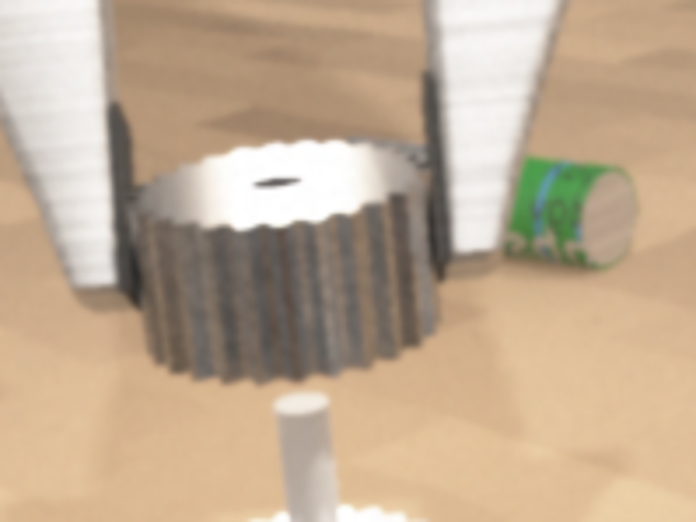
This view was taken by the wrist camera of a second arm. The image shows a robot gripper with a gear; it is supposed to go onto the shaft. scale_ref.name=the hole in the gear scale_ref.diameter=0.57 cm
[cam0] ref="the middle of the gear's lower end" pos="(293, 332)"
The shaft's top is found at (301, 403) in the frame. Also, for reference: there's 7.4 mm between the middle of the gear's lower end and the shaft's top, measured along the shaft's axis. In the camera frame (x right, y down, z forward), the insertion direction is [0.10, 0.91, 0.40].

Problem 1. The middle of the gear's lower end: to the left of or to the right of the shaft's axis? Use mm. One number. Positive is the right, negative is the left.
0.0
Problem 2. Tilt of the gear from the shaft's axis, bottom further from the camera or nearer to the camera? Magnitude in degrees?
0 deg
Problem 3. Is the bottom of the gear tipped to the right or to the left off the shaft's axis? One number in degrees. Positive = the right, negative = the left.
0
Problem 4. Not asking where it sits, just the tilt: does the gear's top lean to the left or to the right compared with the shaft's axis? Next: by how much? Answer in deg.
0 deg
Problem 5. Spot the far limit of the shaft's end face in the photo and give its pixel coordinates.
(300, 393)
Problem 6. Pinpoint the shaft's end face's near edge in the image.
(302, 412)
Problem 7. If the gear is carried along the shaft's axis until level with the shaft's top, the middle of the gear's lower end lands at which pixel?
(301, 403)
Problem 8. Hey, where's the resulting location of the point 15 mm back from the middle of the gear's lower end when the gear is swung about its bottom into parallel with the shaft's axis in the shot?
(277, 183)
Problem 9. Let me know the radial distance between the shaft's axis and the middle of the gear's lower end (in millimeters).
0.0 mm
